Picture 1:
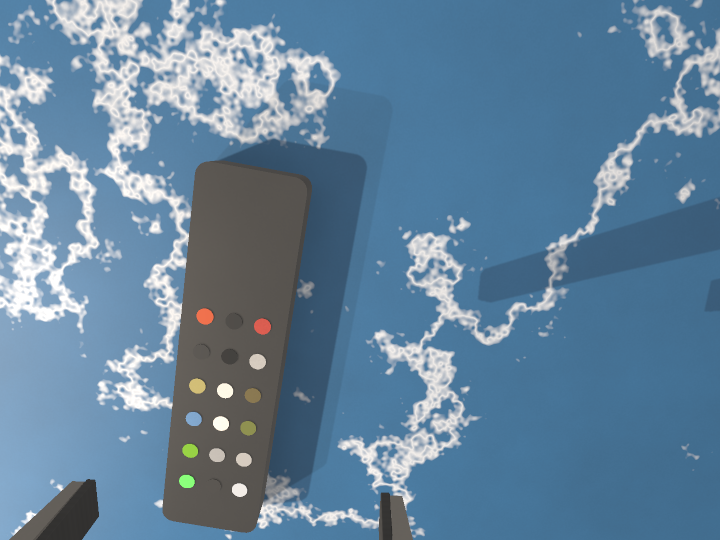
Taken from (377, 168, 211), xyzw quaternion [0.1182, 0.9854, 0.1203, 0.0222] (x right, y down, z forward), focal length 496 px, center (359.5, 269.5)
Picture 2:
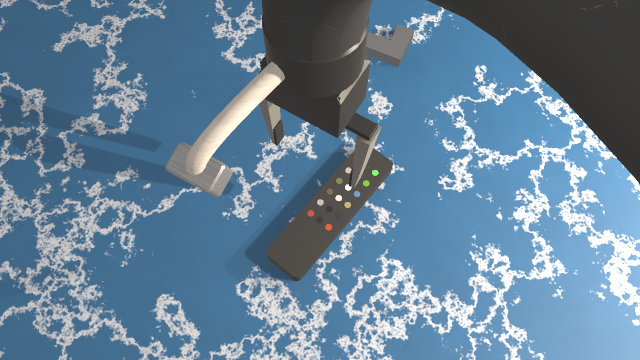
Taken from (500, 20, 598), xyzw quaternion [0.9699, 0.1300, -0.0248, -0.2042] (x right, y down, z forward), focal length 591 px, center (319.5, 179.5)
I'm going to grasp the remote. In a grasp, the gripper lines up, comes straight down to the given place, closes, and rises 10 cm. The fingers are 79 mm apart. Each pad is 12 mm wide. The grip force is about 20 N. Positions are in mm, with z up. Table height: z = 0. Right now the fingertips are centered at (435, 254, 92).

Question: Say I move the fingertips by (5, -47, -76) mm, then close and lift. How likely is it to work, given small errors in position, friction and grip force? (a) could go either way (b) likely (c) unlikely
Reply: a
